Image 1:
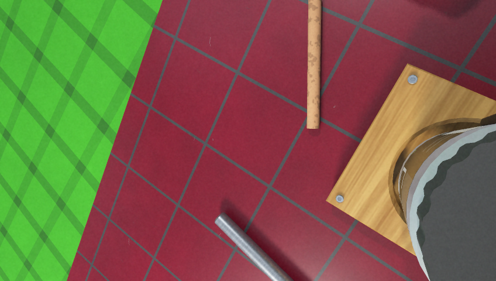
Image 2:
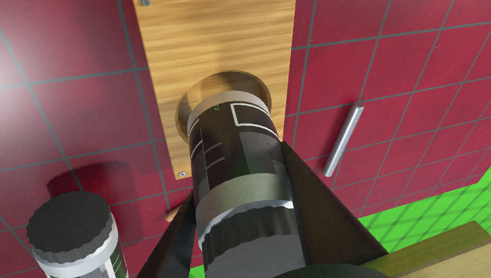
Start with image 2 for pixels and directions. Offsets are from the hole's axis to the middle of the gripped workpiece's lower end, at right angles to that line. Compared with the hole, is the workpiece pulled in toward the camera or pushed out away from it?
Pushed out

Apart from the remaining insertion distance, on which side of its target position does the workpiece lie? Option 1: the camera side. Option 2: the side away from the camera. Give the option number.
2

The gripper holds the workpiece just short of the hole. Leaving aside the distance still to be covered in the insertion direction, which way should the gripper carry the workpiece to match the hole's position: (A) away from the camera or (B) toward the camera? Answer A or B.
B

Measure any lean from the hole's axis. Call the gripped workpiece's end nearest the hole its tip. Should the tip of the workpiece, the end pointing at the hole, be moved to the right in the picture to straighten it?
No

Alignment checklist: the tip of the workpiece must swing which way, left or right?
left
